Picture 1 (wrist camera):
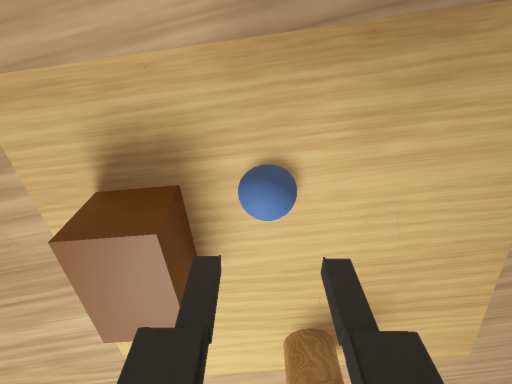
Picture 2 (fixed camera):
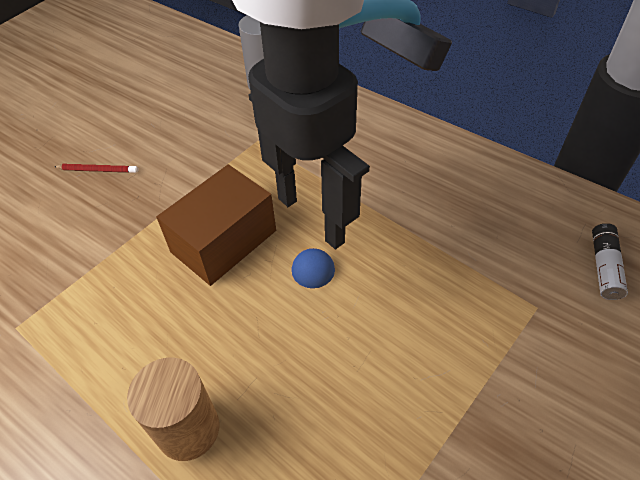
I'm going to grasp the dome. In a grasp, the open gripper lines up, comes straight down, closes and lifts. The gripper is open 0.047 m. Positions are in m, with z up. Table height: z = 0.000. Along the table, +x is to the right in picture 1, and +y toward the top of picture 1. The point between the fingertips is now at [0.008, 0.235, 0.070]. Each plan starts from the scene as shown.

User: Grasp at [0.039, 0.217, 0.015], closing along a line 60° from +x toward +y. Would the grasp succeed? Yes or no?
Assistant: No

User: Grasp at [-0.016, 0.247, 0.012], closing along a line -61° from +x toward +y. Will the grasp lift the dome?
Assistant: No

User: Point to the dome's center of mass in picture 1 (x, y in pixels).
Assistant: [267, 197]

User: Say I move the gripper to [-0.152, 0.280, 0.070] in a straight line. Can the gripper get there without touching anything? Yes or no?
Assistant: Yes

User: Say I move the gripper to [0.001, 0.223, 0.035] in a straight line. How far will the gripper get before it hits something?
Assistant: All the way

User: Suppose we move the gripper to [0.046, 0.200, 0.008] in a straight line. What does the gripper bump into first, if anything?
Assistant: Nothing
